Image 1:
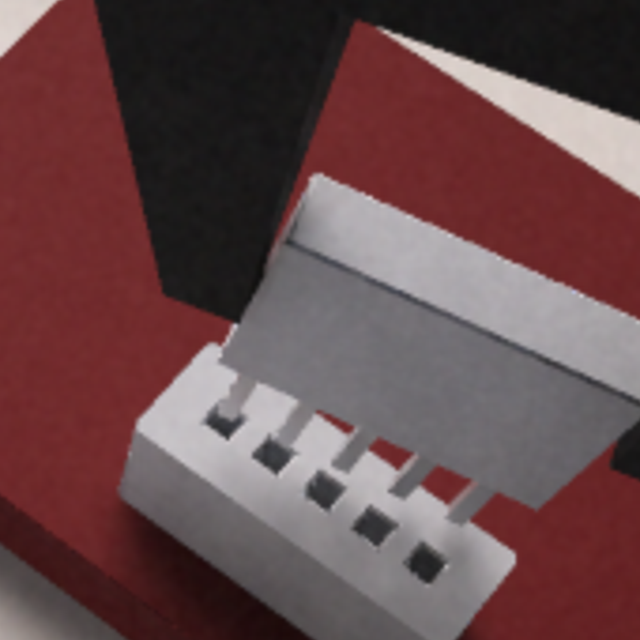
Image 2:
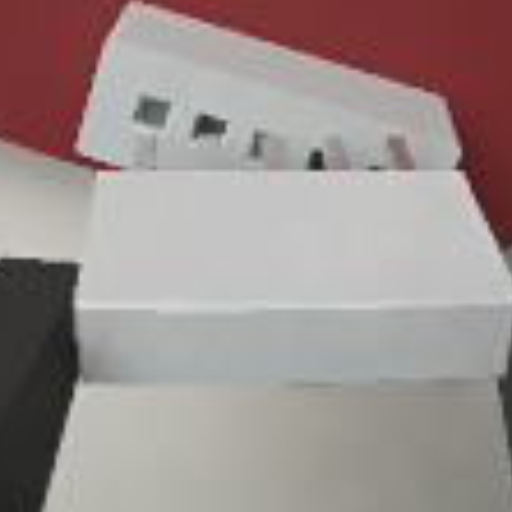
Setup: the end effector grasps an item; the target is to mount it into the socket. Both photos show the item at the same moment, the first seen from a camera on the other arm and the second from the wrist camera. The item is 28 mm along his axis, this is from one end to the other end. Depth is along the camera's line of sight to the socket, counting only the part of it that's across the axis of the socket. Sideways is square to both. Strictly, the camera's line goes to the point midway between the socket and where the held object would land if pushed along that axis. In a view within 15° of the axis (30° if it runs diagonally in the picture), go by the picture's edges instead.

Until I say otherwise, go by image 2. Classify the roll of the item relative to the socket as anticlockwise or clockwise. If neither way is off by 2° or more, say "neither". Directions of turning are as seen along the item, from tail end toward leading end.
Anticlockwise
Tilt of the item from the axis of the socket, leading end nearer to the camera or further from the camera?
Nearer
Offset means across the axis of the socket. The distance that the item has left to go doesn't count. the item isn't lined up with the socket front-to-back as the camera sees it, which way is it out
forward, toward the camera
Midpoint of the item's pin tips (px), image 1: (342, 462)
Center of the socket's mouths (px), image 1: (324, 491)
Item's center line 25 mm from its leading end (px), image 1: (462, 313)
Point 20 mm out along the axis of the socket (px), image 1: (390, 360)
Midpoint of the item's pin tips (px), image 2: (270, 144)
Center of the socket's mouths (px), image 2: (267, 150)
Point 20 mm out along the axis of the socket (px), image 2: (254, 263)
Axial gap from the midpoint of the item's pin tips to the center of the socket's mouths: 3 mm
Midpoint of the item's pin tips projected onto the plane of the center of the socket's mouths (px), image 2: (271, 133)
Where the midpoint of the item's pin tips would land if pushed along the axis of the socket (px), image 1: (334, 477)
